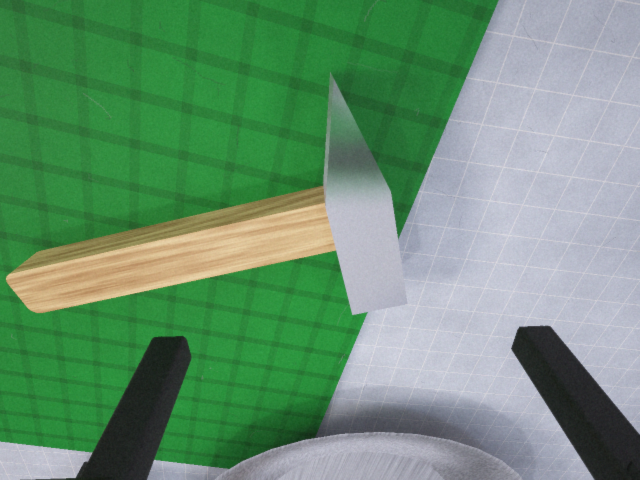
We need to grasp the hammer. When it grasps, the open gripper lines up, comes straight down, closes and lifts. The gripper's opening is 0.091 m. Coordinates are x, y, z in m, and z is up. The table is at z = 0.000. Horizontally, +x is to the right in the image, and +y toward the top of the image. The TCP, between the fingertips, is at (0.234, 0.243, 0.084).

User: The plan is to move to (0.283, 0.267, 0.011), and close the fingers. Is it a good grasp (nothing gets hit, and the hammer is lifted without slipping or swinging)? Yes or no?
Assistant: No

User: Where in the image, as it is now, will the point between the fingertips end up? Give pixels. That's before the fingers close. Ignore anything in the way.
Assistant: (452, 171)

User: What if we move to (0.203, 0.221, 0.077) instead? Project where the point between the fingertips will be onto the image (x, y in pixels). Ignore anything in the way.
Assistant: (253, 373)

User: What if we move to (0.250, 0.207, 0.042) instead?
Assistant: (375, 327)

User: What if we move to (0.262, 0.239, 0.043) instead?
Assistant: (413, 268)

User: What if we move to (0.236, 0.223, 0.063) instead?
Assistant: (349, 336)
